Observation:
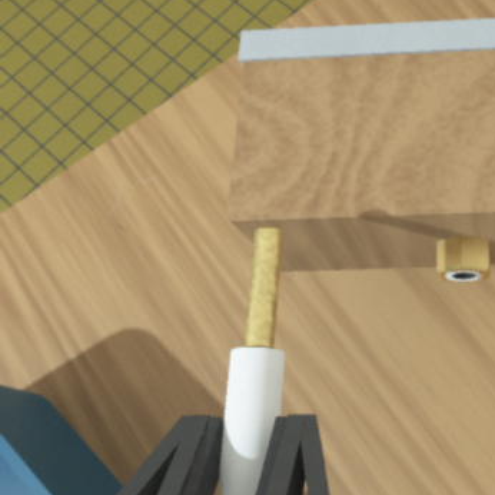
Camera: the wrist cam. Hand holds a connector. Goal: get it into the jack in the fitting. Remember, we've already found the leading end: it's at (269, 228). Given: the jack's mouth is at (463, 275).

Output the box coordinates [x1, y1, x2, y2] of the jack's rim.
[451, 272, 475, 279]

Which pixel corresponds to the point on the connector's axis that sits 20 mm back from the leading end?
(257, 367)

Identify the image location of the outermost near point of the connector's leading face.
(268, 225)

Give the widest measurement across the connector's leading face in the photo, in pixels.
20

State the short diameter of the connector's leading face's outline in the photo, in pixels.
6

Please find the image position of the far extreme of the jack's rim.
(462, 279)

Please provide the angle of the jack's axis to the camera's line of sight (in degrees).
73

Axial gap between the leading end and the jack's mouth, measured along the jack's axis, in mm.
0 mm

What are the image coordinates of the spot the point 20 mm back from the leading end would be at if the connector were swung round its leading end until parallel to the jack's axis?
(257, 367)

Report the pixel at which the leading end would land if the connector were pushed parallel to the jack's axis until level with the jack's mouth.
(269, 227)

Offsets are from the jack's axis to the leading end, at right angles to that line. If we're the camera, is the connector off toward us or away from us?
toward us

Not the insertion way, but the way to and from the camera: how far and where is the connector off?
22 mm too close to the camera

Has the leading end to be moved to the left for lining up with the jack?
no
